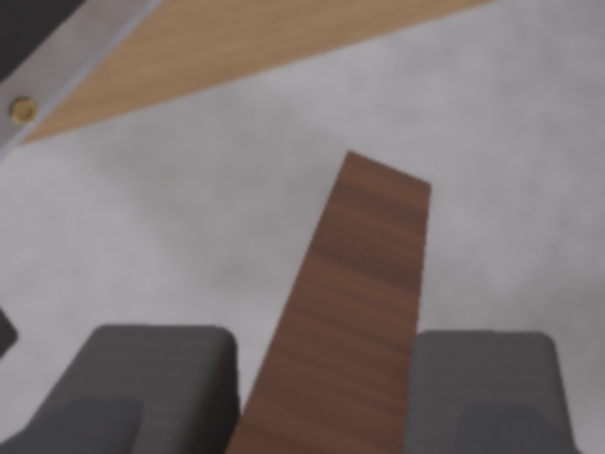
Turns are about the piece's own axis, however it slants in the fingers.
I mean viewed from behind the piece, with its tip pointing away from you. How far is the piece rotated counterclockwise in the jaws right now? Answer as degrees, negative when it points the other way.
-21.7

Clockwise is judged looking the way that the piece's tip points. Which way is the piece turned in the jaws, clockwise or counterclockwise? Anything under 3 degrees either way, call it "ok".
clockwise

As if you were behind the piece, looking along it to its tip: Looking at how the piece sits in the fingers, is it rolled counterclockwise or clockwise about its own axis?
clockwise
